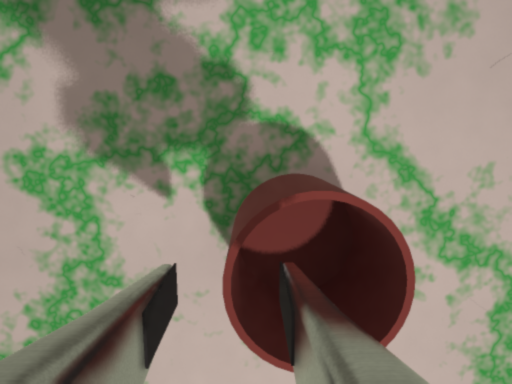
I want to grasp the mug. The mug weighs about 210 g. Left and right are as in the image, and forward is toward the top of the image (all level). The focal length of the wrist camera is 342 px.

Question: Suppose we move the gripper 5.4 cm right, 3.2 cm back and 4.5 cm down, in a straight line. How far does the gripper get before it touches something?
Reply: About 2.7 cm

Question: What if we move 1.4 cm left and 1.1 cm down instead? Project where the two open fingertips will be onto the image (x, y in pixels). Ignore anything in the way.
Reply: (150, 273) and (245, 272)

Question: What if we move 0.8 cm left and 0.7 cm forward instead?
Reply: (156, 267) and (259, 265)

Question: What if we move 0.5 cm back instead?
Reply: (177, 296) and (279, 294)

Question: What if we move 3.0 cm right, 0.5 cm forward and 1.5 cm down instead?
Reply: (251, 260) and (343, 258)
